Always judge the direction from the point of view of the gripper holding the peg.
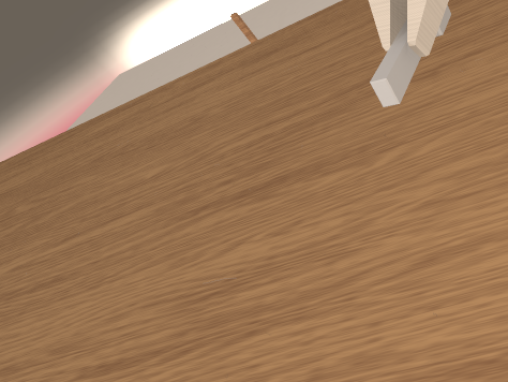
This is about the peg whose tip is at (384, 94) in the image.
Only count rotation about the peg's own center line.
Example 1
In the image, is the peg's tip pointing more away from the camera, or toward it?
toward
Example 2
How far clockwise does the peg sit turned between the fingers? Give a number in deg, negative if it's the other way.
4
